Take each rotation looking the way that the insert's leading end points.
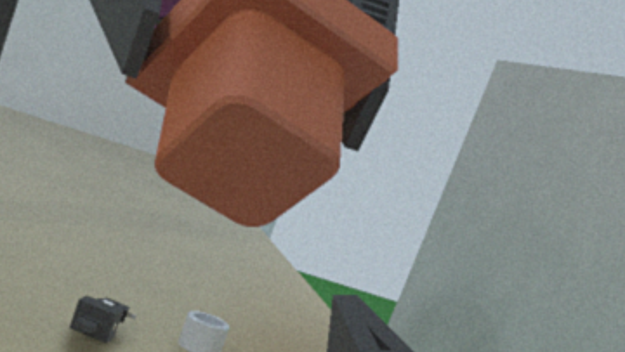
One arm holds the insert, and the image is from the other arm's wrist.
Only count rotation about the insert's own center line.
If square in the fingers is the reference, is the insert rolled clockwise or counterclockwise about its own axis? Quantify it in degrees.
18° counterclockwise
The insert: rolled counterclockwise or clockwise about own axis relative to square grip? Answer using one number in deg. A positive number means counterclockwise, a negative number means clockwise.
+18
